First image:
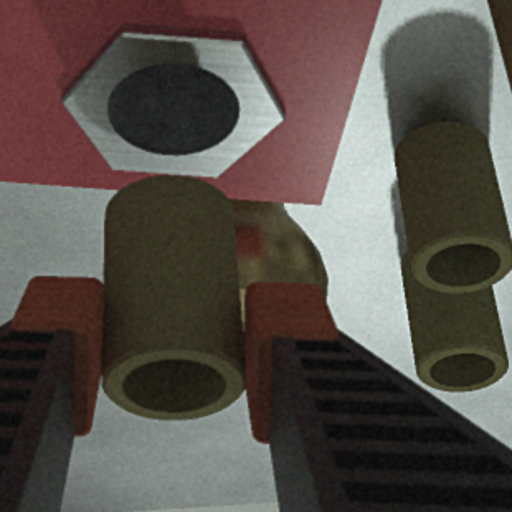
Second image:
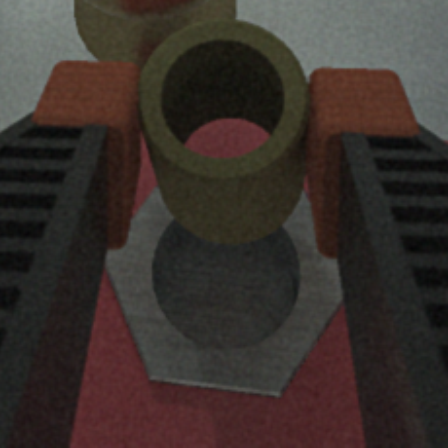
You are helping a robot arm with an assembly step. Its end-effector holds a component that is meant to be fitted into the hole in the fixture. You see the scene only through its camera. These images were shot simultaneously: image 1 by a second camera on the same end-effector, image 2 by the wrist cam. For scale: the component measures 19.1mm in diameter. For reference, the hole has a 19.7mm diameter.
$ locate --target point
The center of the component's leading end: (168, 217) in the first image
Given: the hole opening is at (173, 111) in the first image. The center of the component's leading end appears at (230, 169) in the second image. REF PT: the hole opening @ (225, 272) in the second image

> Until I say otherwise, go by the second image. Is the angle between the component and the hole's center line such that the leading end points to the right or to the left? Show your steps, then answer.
Leading end at (230, 169)
20 mm back along its center line: (225, 121)
If it were straight, that would be at (232, 120)
The difference has a component of 7.5 px to the left
At about 8.71 px/mm, that's 7.5 / 8.71 = 0.9 mm
Its tail end leans asin(0.9 / 20) = 3° that way, so its leading end points to the right
Answer: Right

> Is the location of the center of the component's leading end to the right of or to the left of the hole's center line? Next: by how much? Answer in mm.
0.8 mm right

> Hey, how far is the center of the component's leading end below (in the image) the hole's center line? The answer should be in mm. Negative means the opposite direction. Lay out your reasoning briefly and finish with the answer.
Leading end at (230, 169), hole at (225, 272)
Gap along the axis ≈ 11.5 mm
Pushed straight in, it lands at (229, 192)
Its miss has a component of 79.0 px toward the top of the picture
Scale that way ≈ 7.5 px/mm
Offset = 79.0 / 7.5 = 10.5 mm
Answer: -10.5
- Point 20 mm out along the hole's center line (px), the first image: (170, 217)
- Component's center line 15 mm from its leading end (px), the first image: (171, 301)
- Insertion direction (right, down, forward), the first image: [0.06, -0.73, 0.68]
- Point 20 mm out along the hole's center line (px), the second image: (227, 236)
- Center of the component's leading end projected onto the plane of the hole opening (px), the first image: (170, 158)
